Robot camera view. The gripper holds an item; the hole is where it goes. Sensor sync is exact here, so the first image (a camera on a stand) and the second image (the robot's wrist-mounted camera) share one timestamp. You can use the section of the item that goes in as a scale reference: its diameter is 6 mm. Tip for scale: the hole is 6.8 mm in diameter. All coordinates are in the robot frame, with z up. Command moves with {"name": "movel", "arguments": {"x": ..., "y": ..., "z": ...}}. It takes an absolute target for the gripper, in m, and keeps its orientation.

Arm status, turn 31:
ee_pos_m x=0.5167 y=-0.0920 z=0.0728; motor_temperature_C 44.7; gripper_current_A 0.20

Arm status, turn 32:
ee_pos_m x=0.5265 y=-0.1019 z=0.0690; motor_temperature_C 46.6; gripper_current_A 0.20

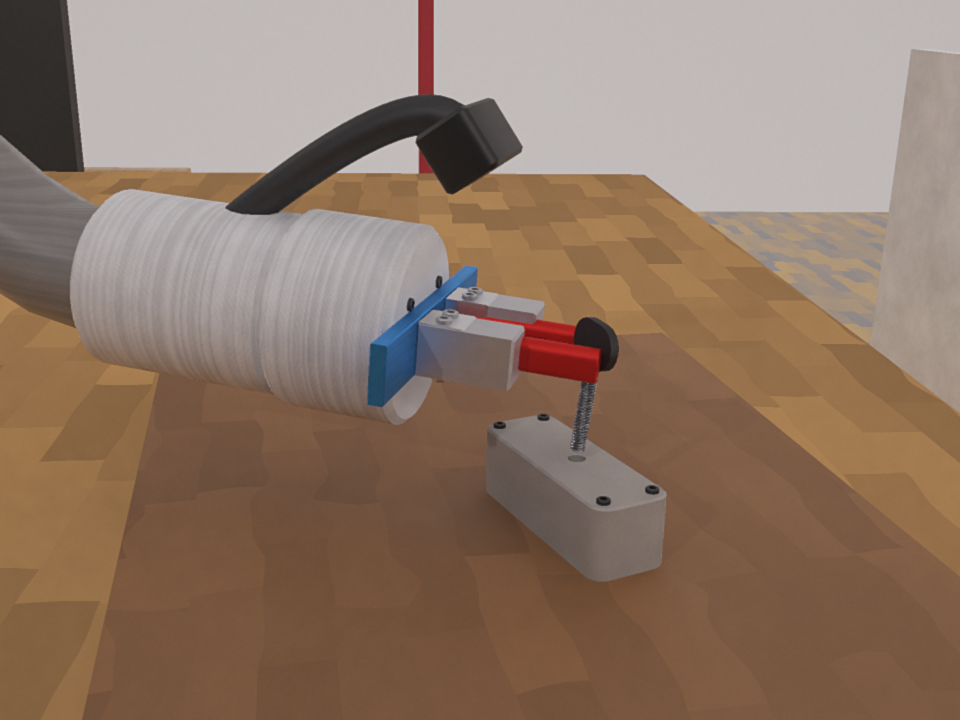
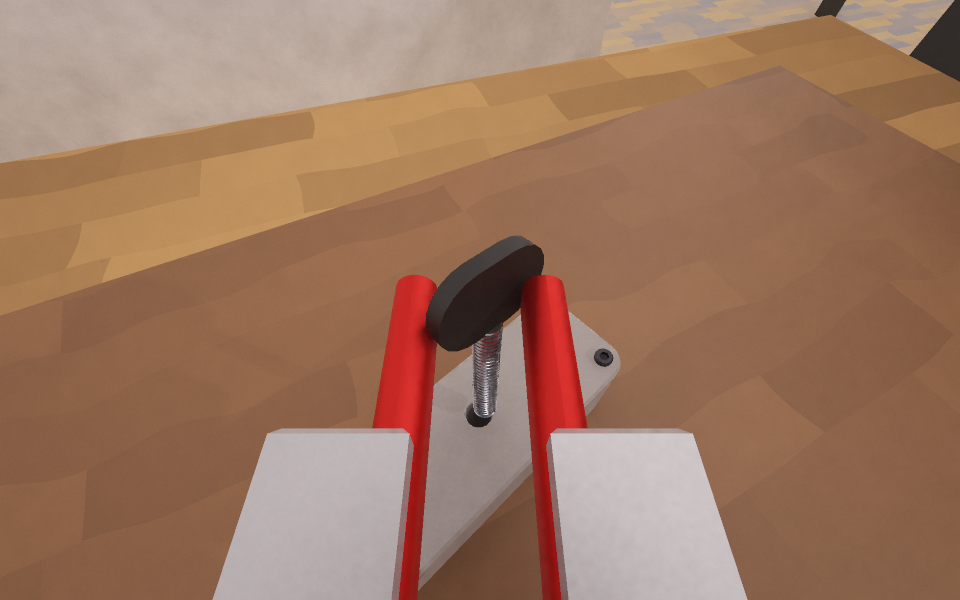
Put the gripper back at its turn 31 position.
{"name": "movel", "arguments": {"x": 0.5167, "y": -0.0920, "z": 0.0728}}

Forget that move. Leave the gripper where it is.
{"name": "movel", "arguments": {"x": 0.5265, "y": -0.1019, "z": 0.0690}}

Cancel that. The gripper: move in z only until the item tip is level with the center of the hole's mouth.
{"name": "movel", "arguments": {"x": 0.5265, "y": -0.1019, "z": 0.0648}}
